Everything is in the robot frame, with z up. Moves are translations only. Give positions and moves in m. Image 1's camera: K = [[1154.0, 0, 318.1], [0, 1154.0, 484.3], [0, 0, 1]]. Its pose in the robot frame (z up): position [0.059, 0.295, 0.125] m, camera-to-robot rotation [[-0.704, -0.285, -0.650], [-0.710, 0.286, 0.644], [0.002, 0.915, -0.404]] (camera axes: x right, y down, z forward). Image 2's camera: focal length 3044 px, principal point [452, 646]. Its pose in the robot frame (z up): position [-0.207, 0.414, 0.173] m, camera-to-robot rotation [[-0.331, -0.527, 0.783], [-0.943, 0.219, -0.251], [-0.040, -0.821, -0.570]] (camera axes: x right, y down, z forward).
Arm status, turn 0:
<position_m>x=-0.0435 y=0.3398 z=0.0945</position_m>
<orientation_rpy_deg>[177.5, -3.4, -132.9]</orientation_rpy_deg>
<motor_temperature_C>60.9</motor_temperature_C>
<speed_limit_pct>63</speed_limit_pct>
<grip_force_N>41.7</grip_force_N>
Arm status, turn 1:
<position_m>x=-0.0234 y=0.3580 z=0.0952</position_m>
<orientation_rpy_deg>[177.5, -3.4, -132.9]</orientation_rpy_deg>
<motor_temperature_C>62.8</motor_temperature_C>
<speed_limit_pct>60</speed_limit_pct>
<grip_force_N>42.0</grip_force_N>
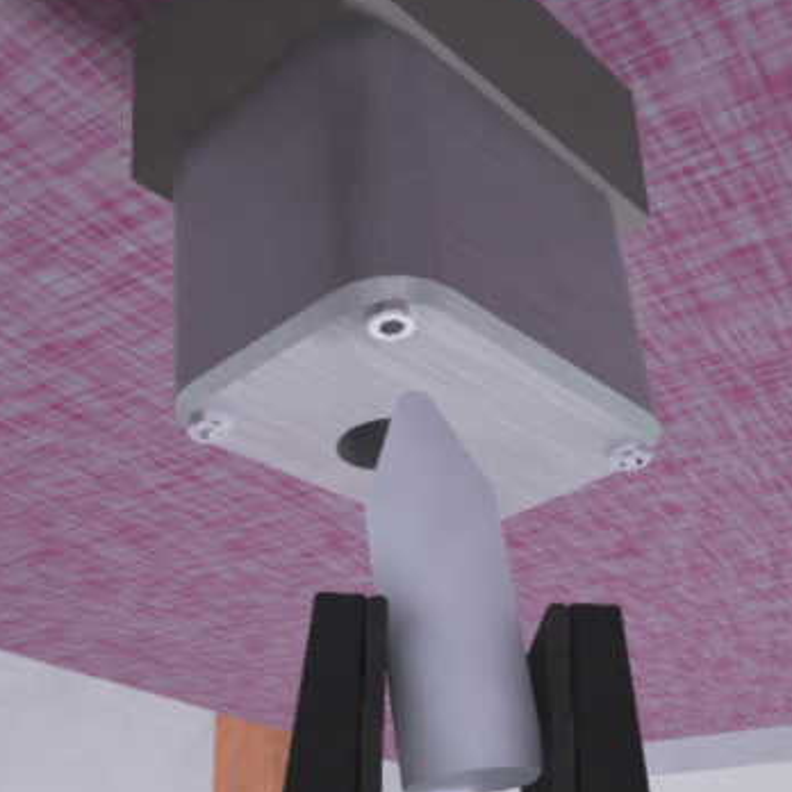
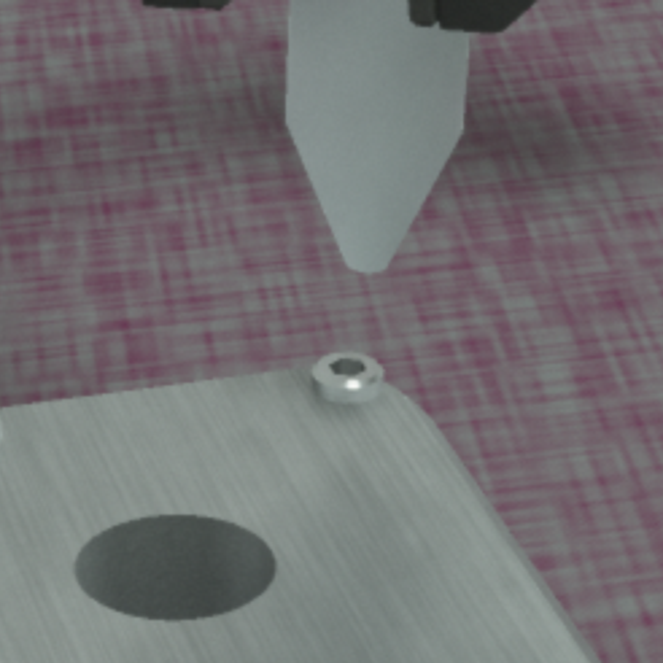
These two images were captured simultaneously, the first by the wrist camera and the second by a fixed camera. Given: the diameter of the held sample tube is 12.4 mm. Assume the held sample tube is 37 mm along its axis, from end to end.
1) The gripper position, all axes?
x=-0.0234 y=0.3580 z=0.0952

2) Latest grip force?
42.0 N

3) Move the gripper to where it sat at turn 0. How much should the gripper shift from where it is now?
x=-0.0201 y=-0.0182 z=-0.0007

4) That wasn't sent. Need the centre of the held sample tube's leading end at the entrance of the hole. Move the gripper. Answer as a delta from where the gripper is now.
x=-0.0200 y=0.0204 z=-0.0088

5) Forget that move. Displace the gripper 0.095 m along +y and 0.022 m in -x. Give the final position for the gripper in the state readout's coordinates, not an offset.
x=-0.0454 y=0.4530 z=0.0952
